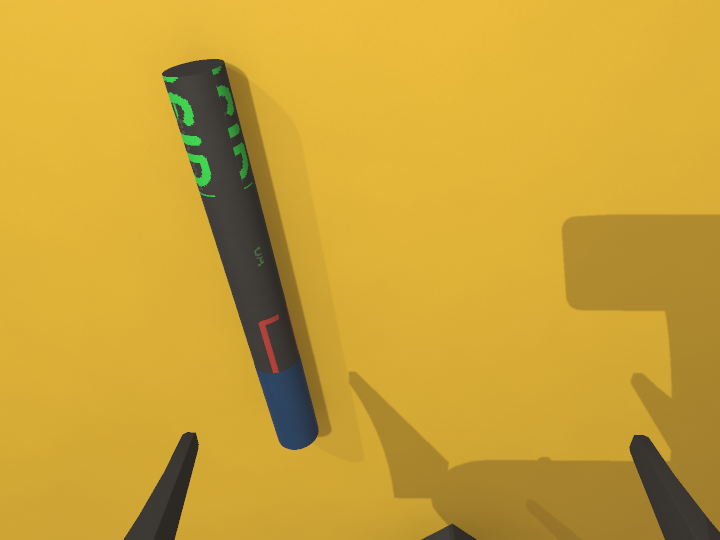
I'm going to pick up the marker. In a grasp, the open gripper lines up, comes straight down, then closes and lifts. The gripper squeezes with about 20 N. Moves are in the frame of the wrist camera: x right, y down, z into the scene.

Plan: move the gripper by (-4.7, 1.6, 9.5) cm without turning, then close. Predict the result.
It's held firmly, and lifts cleanly.

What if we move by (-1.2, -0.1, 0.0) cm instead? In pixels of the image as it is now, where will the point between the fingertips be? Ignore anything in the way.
(360, 436)

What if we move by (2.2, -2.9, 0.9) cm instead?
(502, 306)
